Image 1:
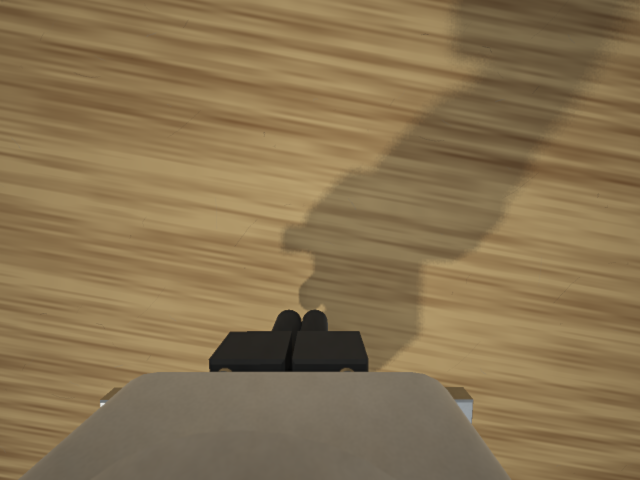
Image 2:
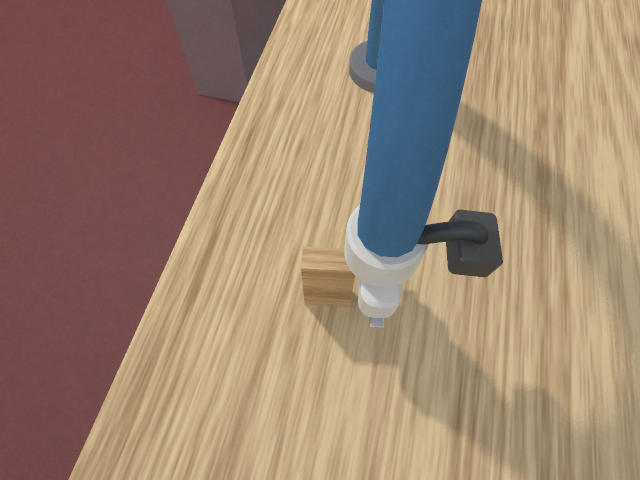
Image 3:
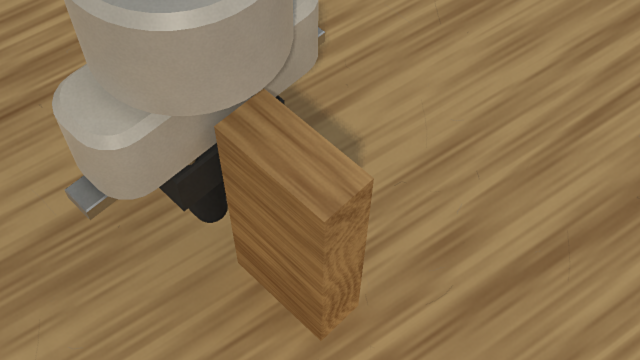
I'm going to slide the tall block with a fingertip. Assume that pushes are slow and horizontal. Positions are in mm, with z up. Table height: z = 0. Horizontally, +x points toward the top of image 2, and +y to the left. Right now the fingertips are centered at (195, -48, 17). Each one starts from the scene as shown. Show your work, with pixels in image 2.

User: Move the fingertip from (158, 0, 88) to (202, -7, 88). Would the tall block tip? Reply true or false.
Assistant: Center of mass: (328, 279)
Path: (322, 305) to (330, 256)
The push is 88 mm up, and the edge of the base is 10 mm past the center of mass.
Tipping takes table friction over about 0.1, and most tables have more.
Answer: true

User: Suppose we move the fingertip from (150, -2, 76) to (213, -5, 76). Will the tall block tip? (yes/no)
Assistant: Center of mass: (328, 279)
Path: (324, 319) to (328, 251)
The push is 76 mm up, and the edge of the base is 10 mm past the center of mass.
Tipping takes table friction over about 0.1, and most tables have more.
Answer: yes
